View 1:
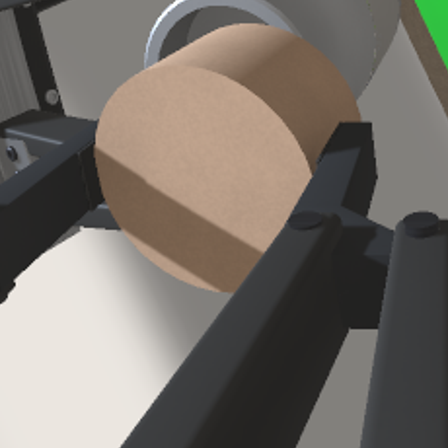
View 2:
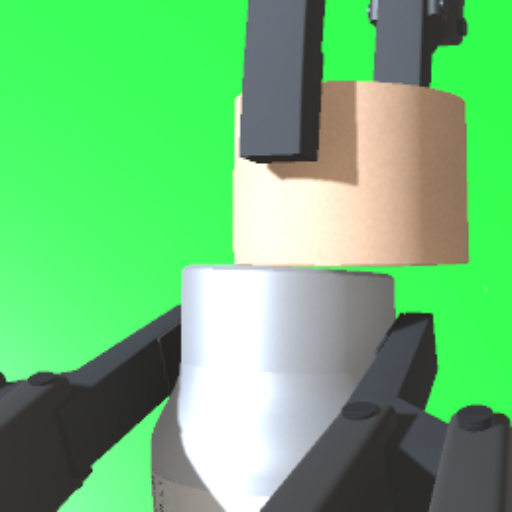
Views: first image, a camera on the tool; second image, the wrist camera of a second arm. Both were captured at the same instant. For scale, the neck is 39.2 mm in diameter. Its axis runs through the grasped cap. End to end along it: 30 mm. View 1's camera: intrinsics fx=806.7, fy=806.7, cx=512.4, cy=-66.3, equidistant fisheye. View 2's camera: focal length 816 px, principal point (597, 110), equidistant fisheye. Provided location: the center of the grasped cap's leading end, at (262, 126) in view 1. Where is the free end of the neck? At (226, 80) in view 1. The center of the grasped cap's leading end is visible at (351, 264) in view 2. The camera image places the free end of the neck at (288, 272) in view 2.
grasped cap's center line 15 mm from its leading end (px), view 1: (233, 153)
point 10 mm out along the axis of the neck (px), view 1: (209, 96)
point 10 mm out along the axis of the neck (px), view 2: (290, 217)
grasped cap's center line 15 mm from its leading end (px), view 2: (350, 184)
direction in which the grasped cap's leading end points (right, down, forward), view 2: [0.04, 0.99, -0.16]
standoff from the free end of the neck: 1.9 mm
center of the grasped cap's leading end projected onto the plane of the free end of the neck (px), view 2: (351, 275)
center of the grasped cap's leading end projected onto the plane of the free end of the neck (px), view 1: (265, 122)
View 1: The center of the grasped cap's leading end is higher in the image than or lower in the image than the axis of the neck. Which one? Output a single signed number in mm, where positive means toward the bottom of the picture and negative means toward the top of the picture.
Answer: 8.9
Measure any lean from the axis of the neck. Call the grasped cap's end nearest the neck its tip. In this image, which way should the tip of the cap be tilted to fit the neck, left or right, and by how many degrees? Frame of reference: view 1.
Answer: Left, 5 degrees
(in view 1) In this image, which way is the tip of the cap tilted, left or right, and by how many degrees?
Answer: Right, 5 degrees
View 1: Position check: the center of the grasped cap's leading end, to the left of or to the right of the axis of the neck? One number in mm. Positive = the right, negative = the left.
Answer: 7.8
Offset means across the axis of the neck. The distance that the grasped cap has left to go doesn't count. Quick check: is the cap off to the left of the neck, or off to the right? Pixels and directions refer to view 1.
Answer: It's off to the right.
